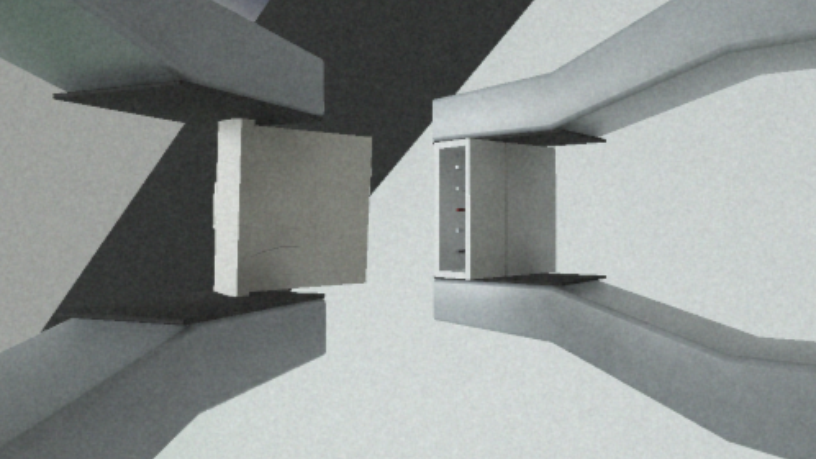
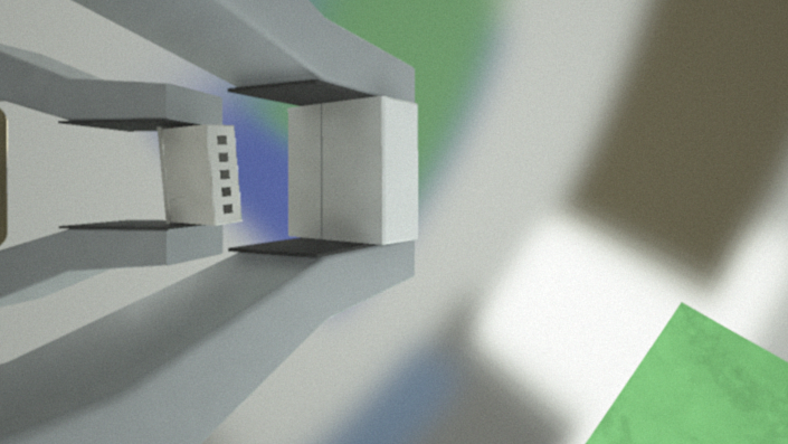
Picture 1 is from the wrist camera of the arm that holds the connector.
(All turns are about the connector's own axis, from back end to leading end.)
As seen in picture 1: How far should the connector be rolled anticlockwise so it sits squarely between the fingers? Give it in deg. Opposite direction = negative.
5
